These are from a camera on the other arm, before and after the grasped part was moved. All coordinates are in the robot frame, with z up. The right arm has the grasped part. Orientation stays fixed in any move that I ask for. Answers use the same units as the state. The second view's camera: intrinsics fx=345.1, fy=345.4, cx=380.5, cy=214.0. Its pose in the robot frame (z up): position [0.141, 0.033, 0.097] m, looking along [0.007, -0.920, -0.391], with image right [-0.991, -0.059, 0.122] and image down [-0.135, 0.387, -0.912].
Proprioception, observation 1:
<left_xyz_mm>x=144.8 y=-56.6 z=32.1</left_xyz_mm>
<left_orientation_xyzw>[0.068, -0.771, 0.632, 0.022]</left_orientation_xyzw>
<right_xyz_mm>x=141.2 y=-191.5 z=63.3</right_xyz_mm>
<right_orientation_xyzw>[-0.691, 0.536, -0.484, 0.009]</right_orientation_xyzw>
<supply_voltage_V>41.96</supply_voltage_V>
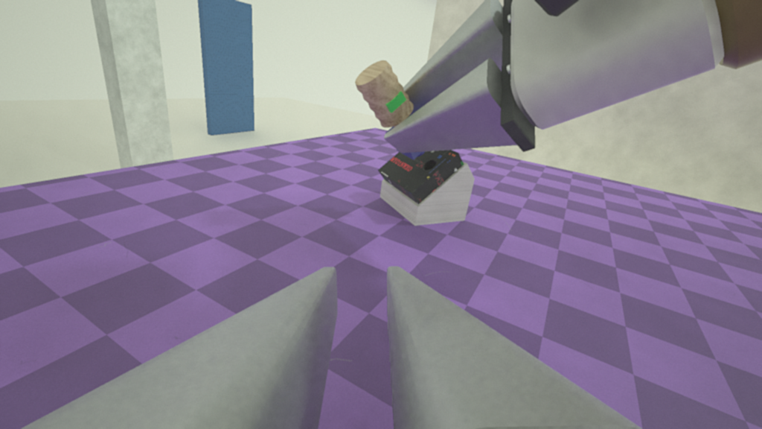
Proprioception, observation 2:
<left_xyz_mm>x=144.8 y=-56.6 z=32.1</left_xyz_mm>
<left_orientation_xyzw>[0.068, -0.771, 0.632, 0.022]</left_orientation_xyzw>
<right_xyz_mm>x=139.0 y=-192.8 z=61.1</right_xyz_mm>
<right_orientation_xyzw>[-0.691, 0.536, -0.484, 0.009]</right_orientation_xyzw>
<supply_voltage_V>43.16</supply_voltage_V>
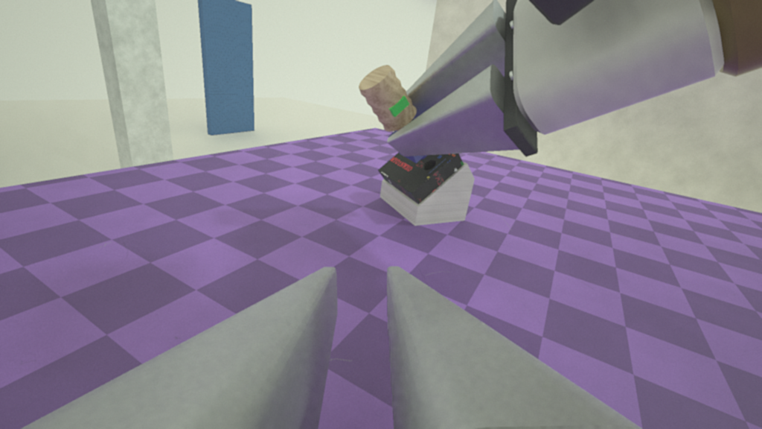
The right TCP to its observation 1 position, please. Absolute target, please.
x=141.2 y=-191.5 z=63.3
